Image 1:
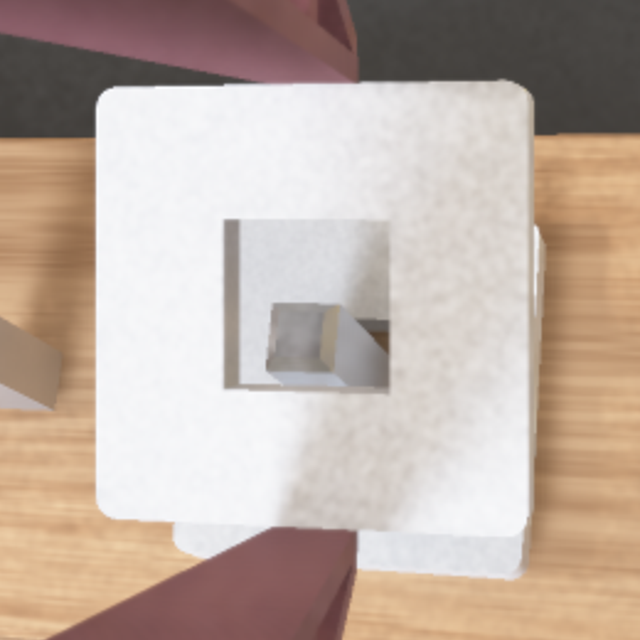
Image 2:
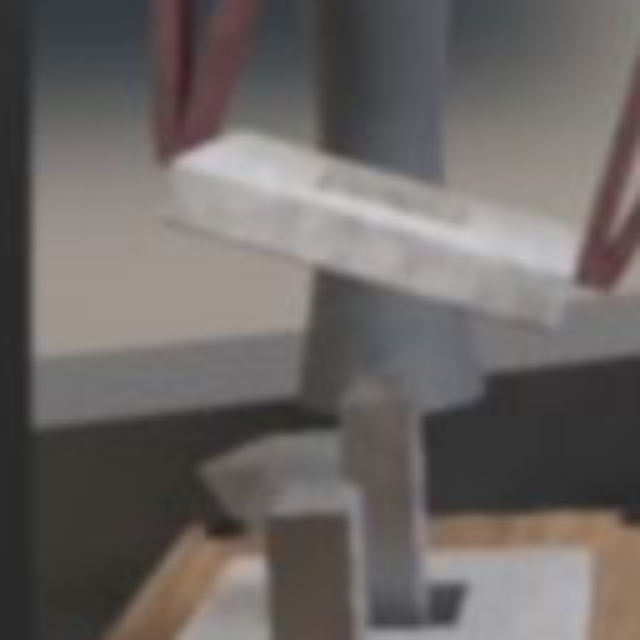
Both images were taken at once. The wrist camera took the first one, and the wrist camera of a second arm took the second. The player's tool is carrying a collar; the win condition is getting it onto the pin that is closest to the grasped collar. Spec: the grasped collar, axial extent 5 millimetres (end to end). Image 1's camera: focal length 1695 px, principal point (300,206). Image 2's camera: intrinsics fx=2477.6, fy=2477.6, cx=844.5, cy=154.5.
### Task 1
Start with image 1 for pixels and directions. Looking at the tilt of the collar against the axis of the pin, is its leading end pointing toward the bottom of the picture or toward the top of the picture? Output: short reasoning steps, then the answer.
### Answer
Leading end at (320,302)
10 mm back along its center line: (290,309)
If it were straight, that would be at (287,269)
The difference has a component of 38.2 px toward the bottom of the picture
At about 12.24 px/mm, that's 38.2 / 12.24 = 3.1 mm
Its tail end leans asin(3.1 / 10) = 18° that way, so its leading end points toward the top of the picture
Answer: Up

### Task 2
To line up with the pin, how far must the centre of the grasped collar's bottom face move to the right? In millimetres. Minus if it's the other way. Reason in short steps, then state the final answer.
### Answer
Leading end at (320,302), pin at (299,334)
Gap along the axis ≈ 11.3 mm
Pushed straight on, it lands at (352,334)
Its miss has a component of 53.0 px to the right
Scale that way ≈ 10.69 px/mm
Offset = 53.0 / 10.69 = 5.0 mm
Answer: -5.0
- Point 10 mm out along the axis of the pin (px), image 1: (267,306)
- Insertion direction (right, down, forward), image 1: [0.27, 0.31, 0.91]
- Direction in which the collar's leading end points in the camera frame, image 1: [0.24, 0.00, 0.97]
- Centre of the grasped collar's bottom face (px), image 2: (379,252)
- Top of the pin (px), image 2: (378,381)
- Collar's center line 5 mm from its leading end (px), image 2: (394,202)
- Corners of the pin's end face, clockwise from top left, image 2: (358,377), (404,375), (399,385), (352,387)
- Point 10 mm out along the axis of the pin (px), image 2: (374,275)
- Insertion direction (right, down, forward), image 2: [0.02, 0.99, 0.13]
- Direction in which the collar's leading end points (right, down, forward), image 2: [-0.29, 0.96, 0.06]
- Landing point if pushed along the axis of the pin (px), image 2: (384,370)
